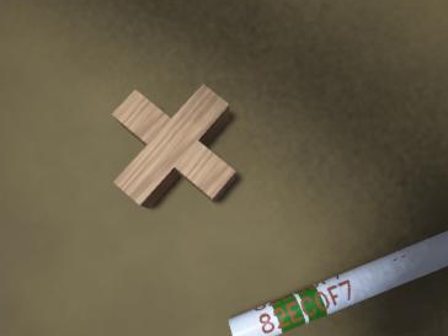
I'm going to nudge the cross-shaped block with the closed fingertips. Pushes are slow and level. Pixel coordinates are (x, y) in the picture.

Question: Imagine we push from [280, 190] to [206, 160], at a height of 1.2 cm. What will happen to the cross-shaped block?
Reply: It slides along with almost no turn.

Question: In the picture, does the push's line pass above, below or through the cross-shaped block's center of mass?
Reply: Through it

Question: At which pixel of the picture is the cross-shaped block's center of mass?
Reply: [175, 147]
